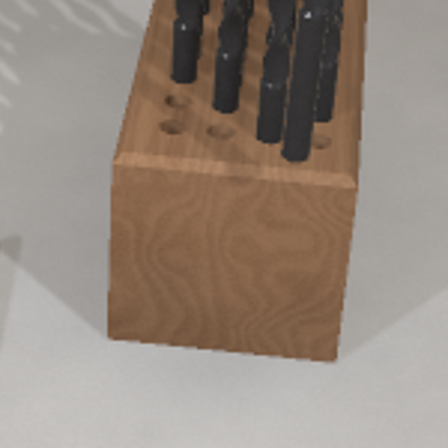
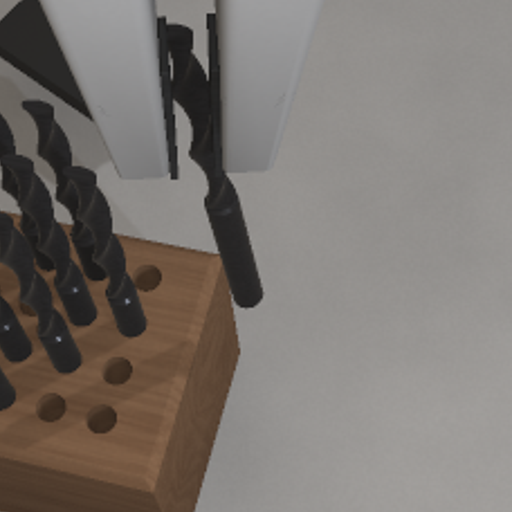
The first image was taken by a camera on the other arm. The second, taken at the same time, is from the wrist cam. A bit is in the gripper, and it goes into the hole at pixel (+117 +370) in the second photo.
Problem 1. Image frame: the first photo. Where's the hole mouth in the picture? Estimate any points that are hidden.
x=221, y=131

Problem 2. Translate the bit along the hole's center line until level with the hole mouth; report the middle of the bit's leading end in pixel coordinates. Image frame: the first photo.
x=290, y=200

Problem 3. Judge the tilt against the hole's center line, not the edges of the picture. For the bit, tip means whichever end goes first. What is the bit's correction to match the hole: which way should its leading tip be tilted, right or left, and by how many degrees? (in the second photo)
Left, 4 degrees

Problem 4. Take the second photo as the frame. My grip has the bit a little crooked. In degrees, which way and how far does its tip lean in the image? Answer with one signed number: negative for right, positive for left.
-4°

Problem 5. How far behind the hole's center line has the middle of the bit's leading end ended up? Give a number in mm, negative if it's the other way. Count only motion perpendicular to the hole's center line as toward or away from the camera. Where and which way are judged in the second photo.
2.5

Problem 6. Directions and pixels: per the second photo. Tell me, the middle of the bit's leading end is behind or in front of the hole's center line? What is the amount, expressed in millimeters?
2.5 mm behind

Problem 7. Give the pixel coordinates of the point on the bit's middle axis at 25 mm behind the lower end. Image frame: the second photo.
x=223, y=209

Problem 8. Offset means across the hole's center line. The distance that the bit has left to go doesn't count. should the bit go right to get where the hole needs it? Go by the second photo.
no

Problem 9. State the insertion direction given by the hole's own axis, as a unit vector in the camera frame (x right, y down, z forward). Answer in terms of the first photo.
[-0.06, 0.81, 0.58]

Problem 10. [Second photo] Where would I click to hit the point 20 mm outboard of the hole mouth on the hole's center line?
x=95, y=318

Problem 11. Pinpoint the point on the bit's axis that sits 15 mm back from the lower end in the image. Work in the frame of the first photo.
x=305, y=79

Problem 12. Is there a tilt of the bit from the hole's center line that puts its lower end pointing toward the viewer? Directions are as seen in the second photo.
yes

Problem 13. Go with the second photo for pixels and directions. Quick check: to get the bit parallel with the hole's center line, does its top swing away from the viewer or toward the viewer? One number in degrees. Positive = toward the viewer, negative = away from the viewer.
4

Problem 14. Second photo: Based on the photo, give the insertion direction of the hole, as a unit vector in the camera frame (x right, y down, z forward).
[0.09, 0.34, 0.93]

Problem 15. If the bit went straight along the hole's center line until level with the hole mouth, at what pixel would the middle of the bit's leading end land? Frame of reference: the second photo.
x=251, y=320

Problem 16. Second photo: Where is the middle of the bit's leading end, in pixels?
x=248, y=296

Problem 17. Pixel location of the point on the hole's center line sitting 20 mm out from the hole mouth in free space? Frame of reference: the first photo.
x=227, y=36

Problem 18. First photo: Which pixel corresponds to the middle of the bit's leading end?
x=294, y=157

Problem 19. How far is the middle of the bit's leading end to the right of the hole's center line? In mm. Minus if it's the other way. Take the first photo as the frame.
13.4

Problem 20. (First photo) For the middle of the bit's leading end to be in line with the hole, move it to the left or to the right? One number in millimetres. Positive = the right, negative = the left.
-13.4
